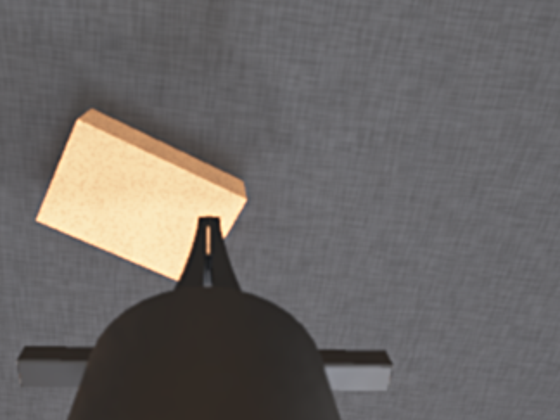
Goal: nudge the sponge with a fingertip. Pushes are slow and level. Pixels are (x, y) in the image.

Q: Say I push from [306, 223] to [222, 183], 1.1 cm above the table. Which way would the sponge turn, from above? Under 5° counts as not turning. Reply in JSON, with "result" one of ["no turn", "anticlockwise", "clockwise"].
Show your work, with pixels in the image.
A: In the image, it goes mostly left.
The center of mass is at [144, 199].
The push's line passes above the center of mass.
Pushing left, above the center of mass, turns it counterclockwise.
Answer: {"result": "anticlockwise"}
